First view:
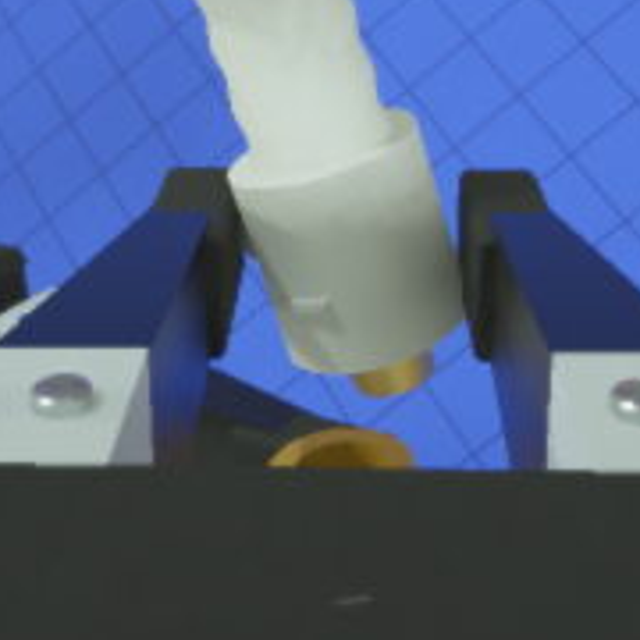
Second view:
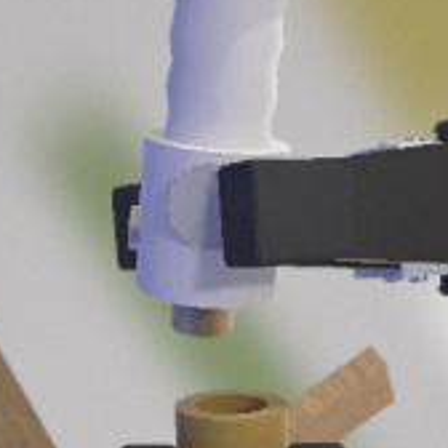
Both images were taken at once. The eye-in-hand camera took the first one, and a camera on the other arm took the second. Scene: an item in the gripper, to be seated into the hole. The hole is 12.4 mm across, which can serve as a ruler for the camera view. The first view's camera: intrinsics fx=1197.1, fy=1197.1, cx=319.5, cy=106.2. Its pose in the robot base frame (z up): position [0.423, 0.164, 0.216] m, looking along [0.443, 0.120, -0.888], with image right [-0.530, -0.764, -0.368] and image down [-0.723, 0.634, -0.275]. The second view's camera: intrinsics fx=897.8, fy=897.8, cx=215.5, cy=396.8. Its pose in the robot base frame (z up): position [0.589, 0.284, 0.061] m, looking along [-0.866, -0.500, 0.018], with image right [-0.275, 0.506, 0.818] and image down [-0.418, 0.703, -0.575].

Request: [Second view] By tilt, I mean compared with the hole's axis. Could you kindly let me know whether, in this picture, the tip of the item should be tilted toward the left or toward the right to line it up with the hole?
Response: The tip should be tilted toward the right.
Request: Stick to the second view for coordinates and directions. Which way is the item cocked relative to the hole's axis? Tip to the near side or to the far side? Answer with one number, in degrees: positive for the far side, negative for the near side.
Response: 9
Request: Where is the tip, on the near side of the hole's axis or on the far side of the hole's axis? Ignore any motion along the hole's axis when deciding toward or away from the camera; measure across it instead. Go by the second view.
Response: Far side
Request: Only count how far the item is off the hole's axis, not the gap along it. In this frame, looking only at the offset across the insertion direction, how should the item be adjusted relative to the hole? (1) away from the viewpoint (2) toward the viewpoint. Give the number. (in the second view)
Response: 2
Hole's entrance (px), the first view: (340, 467)
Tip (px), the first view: (395, 374)
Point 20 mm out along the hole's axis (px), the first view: (323, 326)
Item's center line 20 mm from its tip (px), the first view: (349, 232)
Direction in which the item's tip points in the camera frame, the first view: [0.29, 0.92, 0.25]
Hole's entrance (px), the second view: (231, 404)
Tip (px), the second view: (201, 327)
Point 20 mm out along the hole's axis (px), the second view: (230, 286)
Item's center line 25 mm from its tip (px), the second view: (213, 181)
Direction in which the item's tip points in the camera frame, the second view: [-0.09, 0.91, 0.41]
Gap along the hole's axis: 12.1 mm
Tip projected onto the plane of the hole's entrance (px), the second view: (202, 394)
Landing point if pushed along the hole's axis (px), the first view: (403, 459)
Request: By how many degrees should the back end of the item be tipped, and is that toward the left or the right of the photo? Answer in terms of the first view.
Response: 11°, toward the right.
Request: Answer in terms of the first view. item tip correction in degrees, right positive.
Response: -11
